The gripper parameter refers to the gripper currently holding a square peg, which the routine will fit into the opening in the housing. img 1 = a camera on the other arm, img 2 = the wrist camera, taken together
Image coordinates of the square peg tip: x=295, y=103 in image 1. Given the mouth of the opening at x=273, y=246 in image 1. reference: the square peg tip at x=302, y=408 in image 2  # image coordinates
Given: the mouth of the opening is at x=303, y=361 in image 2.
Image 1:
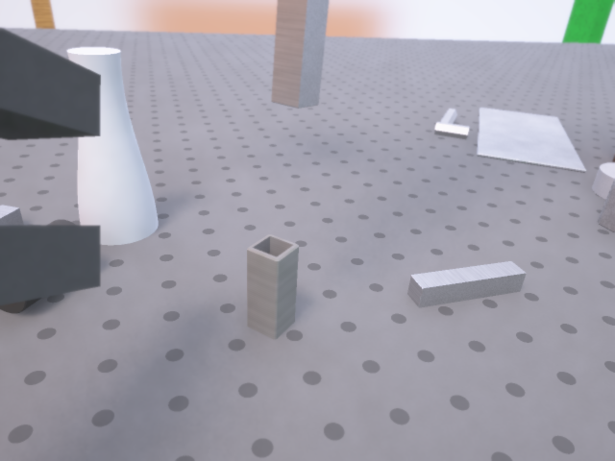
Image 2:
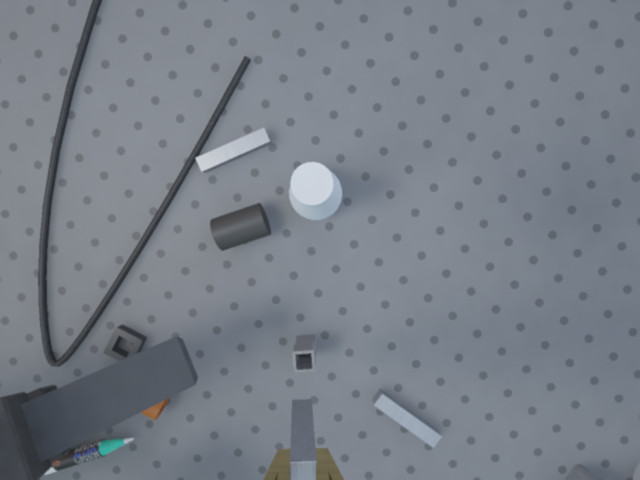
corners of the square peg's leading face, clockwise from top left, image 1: x=271, y=102, x=292, y=99, x=318, y=105, x=298, y=108
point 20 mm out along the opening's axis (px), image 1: x=274, y=179
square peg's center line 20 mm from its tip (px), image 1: x=302, y=10
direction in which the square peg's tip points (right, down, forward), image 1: [-0.09, 0.90, 0.43]
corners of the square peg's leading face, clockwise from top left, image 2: x=292, y=399, x=311, y=398, x=311, y=418, x=292, y=418
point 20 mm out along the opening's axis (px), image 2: x=301, y=377
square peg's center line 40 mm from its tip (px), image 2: x=303, y=472
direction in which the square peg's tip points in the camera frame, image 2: [-0.04, -0.04, 1.00]
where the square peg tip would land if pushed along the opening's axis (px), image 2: x=306, y=370
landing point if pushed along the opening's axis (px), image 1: x=288, y=249
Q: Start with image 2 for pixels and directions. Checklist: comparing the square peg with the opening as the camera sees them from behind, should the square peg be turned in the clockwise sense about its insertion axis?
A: No
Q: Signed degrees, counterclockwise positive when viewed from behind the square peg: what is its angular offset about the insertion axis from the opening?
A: -4
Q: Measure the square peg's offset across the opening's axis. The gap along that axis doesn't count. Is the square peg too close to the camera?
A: No.
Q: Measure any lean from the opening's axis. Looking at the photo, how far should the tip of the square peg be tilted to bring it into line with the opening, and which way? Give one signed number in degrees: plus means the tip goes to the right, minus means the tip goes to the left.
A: 4°
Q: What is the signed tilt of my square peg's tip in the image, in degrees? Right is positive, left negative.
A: -4°
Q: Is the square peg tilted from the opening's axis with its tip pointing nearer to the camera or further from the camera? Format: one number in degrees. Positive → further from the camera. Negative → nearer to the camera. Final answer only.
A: +1
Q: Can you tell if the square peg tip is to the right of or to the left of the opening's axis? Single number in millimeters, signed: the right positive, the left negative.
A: +1.9
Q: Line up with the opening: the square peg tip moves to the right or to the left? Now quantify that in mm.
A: left, 1.9 mm
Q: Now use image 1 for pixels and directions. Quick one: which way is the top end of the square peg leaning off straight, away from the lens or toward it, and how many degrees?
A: Away from the lens, 3°
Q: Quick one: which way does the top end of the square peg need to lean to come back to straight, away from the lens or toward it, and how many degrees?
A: Toward the lens, 3°
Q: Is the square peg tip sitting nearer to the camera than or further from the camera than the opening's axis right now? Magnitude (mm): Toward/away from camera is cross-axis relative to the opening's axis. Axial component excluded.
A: nearer, 1.7 mm
